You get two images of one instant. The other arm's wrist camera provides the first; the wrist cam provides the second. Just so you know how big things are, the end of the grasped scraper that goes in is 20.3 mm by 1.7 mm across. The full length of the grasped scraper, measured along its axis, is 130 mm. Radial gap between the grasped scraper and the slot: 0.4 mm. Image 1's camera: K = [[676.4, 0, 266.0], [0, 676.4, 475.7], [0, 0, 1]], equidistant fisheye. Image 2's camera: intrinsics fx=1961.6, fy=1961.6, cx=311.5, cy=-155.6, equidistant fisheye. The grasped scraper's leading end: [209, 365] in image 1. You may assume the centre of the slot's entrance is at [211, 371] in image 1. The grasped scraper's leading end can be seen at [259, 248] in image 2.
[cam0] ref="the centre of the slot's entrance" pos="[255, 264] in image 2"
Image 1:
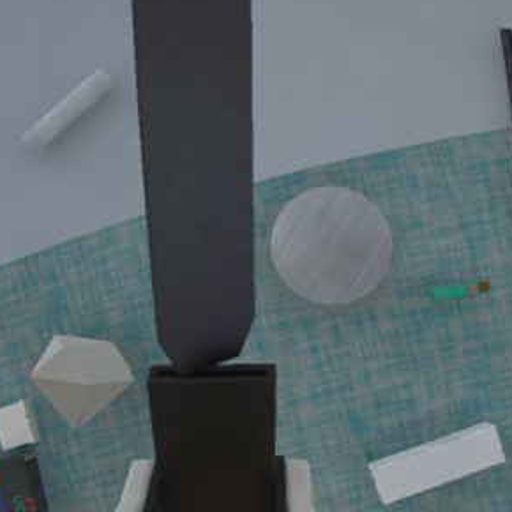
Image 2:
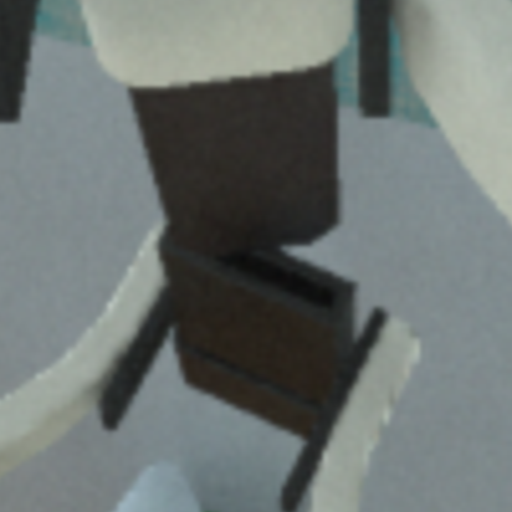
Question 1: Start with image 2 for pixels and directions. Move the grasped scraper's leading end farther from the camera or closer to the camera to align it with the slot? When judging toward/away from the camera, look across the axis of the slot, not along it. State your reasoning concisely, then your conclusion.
Image 2: tip at [259, 248], slot at [255, 264]
Image 1: tip at [209, 365], slot at [211, 371]
Let g be the gap along the axis, d the offset away from image 2's camera, and s the offset to the right in image 2
s ≈ 0.7 mm
In image 2 it looks 2.0 mm out along the axis: 0.31 g + 0.95 d = 2.0
In image 1 it looks 1.3 mm out along the axis: 0.86 g + 0.45 d + 0.23 s = 1.3
Solving: g = 0.3 mm, d = 2.0 mm
So: closer
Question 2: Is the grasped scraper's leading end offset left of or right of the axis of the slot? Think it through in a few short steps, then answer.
Tip at [259, 248], slot at [255, 264]
Gap along the axis ≈ 0.2 mm
Pushed straight in, it lands at [259, 248]
Its miss has a component of 5.3 px right
Scale that way ≈ 8.07 px/mm
Offset = 5.3 / 8.07 = 0.7 mm
So: right
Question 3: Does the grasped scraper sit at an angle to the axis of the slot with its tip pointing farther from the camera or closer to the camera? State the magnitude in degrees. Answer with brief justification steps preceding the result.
If it were straight, the grasped scraper would be seen about 18° from end-on
It's seen about 17° from end-on
Its back end leans 18 - 17 = 1° closer to the camera, so its tip points farther from the camera
So: 1° farther
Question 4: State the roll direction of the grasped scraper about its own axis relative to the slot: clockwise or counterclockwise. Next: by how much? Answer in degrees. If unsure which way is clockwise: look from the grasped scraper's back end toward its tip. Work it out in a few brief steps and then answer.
Across its tip, its midline runs from [206, 254] to [311, 241]
Matched to the slot, that would run from [211, 226] to [306, 269]
So it's rolled about 33° counterclockwise
So: 33° counterclockwise
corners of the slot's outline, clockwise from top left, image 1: [158, 368], [266, 367], [266, 374], [156, 375]
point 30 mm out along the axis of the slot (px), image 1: [204, 223]
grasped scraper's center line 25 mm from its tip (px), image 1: [203, 246]
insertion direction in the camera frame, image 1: [0.00, 0.77, 0.63]
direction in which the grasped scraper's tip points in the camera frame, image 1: [0.00, 0.76, 0.65]
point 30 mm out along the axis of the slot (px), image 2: [245, 181]
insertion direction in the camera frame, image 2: [0.01, 0.50, 0.87]
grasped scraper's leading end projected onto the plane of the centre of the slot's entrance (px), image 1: [209, 366]
